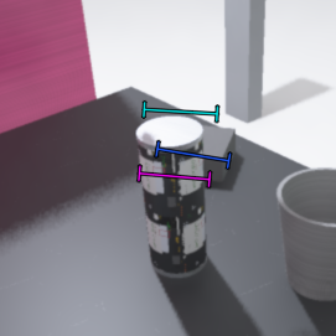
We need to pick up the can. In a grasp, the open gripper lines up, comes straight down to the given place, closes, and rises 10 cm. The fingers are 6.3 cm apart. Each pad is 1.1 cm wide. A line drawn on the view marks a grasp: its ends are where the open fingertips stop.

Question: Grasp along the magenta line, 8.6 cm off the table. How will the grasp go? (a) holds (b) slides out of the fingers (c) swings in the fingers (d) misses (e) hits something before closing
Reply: a
